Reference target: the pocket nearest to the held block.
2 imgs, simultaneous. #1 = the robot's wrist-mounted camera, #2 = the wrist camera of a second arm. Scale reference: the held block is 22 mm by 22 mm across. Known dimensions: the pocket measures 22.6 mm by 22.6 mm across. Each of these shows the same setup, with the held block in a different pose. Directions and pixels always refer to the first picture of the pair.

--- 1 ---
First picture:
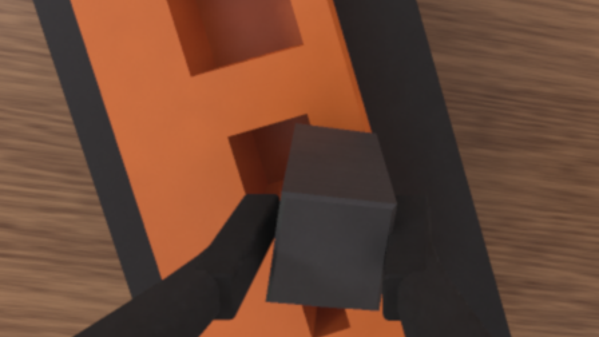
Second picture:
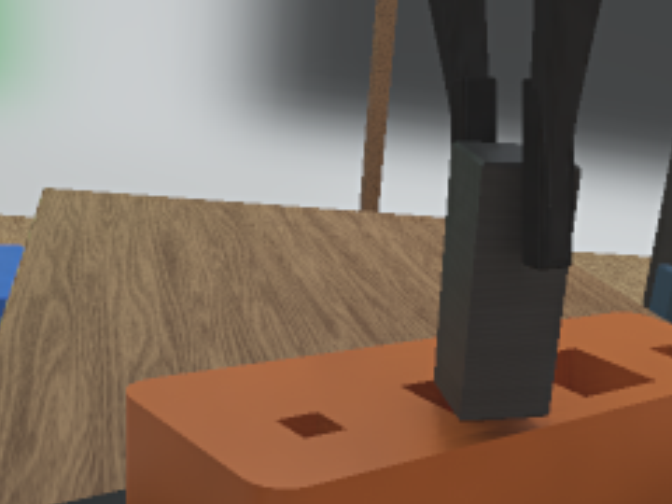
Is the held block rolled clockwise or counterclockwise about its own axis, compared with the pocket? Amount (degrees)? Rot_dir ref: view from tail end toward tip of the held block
clockwise, 25 degrees
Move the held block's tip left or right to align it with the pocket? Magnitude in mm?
left, 14.2 mm
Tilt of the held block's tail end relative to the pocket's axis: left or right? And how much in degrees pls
right, 3 degrees

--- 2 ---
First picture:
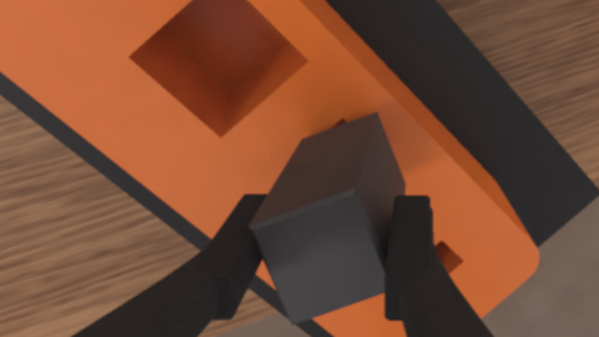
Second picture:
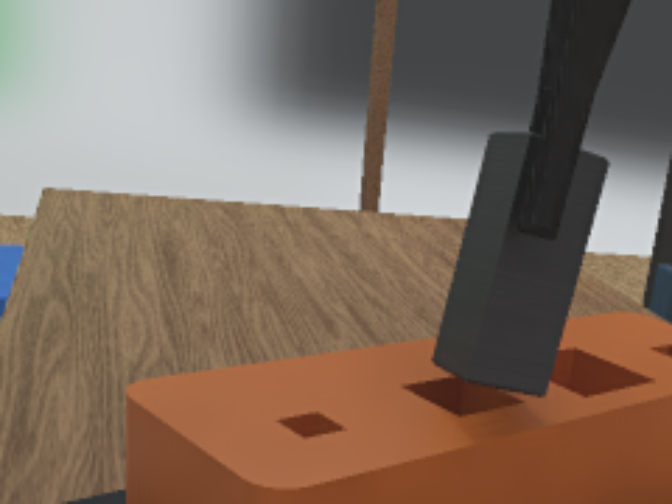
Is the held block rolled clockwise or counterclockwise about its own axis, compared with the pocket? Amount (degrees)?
clockwise, 20 degrees
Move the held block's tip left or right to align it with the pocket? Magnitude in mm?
left, 4.5 mm
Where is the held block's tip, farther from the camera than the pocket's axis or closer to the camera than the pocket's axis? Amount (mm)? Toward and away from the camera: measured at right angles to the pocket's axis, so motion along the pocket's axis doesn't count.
closer, 4.7 mm
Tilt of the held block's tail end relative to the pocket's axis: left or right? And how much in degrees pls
left, 10 degrees

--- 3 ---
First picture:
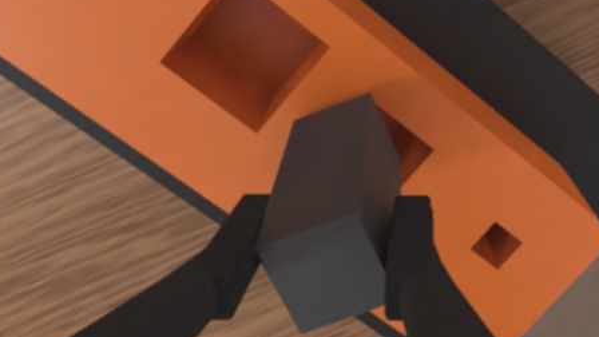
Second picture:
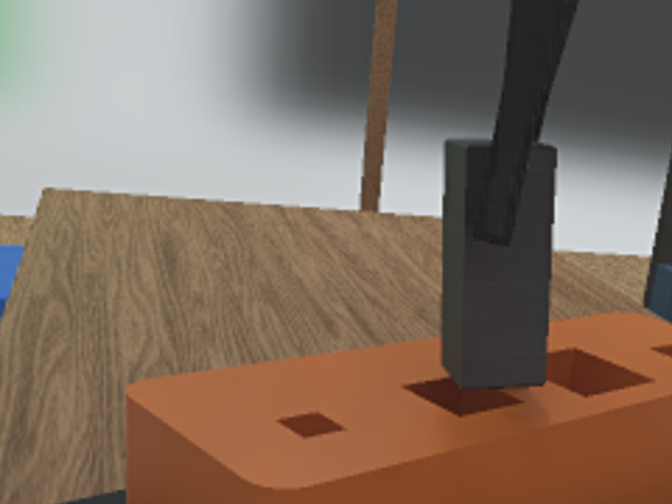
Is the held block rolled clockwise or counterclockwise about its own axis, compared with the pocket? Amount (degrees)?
clockwise, 28 degrees
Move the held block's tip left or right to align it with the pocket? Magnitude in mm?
right, 8.3 mm
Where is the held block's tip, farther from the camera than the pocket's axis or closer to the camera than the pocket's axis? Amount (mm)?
closer, 6.0 mm
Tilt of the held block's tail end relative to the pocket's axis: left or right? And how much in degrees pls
left, 2 degrees

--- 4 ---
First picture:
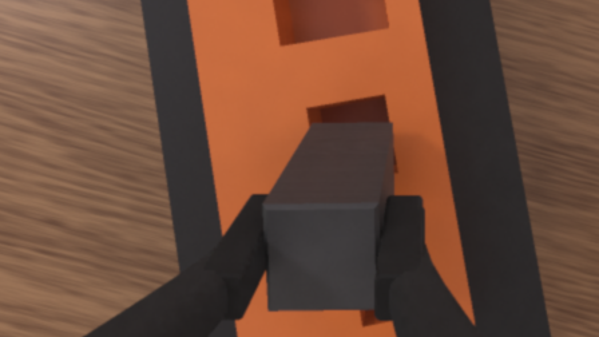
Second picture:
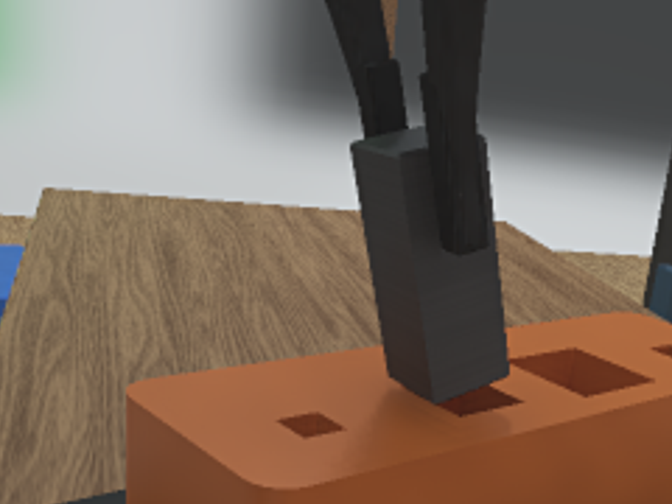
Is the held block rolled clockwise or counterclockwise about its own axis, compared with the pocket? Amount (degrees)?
clockwise, 9 degrees
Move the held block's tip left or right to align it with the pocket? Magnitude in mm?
left, 0.9 mm
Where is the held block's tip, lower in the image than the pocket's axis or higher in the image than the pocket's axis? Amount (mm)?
lower, 5.3 mm
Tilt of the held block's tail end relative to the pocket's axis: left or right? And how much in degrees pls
left, 2 degrees
